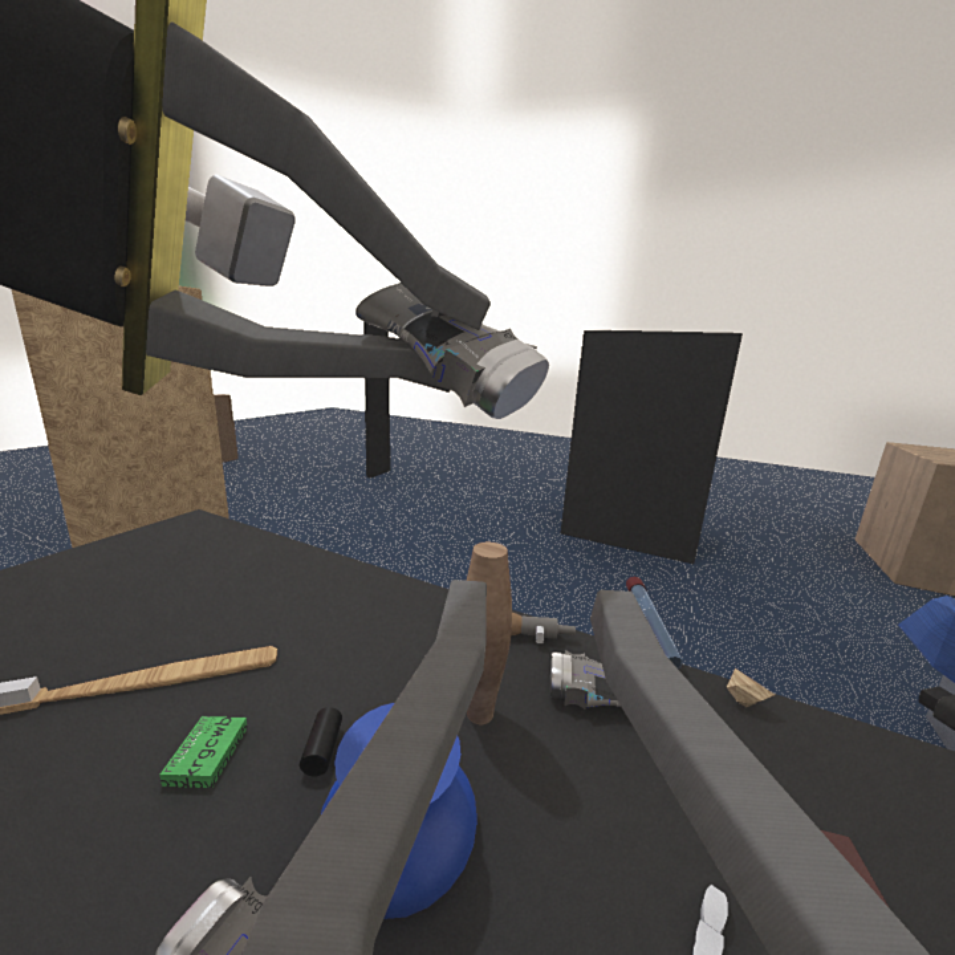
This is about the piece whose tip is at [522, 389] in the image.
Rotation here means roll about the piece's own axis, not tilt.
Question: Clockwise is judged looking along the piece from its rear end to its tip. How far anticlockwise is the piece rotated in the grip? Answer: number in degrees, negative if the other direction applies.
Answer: -16
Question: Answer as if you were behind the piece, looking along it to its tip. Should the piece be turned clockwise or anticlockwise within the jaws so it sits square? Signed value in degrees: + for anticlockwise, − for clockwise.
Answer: 16
